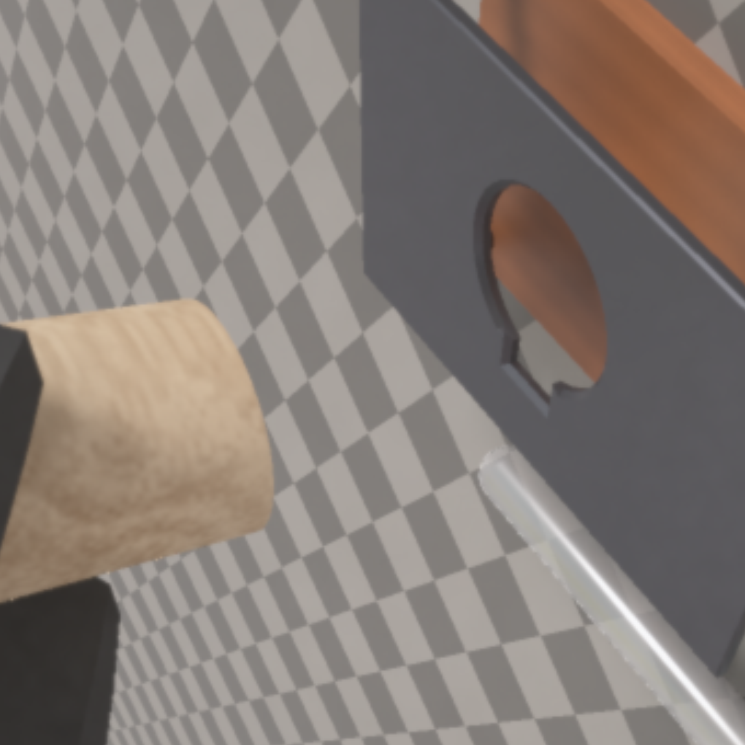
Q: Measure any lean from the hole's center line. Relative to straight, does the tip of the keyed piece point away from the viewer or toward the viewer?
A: away
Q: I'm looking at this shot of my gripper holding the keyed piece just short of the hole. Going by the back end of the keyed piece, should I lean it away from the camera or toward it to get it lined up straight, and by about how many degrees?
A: Away from the camera, 4.3°
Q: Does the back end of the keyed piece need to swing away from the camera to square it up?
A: Yes
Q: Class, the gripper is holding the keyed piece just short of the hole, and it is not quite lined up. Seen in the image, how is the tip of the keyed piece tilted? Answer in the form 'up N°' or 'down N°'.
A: down 8.4°
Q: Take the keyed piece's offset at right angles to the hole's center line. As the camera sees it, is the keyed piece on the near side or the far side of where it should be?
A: the near side
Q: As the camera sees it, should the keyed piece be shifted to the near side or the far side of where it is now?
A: the far side
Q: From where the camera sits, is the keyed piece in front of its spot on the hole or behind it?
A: in front
